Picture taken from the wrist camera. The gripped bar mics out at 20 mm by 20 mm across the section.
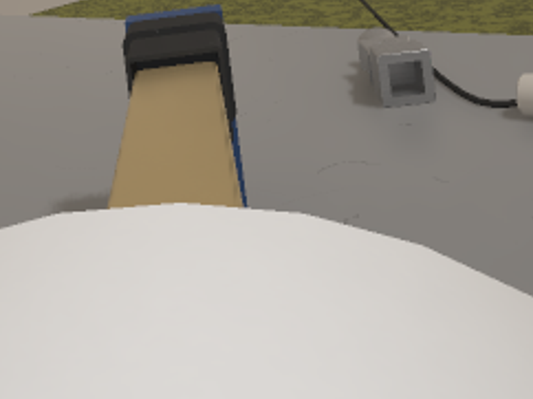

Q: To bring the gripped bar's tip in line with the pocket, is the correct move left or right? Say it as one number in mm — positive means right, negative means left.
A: -0.3
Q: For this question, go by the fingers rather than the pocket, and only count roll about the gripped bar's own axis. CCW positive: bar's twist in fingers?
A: +7°
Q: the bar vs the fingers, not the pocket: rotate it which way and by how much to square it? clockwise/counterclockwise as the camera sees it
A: clockwise, 7°
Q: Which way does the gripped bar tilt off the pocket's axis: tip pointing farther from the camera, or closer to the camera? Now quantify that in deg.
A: 0 degrees
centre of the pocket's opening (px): [179, 101]
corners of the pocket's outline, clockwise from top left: [129, 62], [217, 51], [229, 139], [141, 150]
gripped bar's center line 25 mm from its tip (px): [180, 141]
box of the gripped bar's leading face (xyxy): [133, 60, 227, 153]
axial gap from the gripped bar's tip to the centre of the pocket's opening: 2.7 mm
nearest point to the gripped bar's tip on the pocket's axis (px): [179, 104]
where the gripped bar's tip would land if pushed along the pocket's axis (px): [180, 103]
